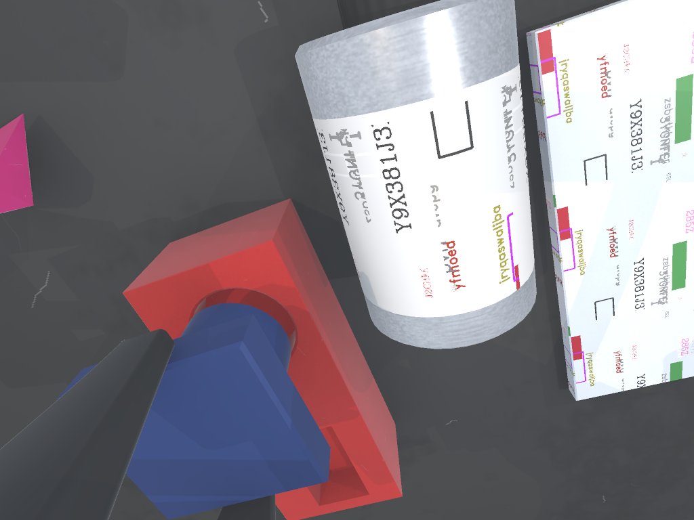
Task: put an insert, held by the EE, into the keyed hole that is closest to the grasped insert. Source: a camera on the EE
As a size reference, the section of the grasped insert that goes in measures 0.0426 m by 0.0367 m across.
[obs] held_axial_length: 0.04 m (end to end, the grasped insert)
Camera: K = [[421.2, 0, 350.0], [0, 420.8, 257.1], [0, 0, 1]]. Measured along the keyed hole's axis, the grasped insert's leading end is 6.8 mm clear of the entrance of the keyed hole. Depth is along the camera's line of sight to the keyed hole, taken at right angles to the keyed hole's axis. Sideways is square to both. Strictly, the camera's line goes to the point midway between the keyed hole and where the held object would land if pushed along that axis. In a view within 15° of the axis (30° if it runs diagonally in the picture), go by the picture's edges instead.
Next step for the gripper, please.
It's lined up and straight, so guide it straight in.
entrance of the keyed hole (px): (243, 334)
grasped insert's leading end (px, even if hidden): (238, 346)
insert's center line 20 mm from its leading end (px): (221, 388)
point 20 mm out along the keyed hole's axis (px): (228, 372)
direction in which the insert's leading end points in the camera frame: [0.01, -0.45, 0.89]
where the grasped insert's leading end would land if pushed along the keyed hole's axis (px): (242, 334)
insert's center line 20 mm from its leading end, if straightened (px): (221, 388)
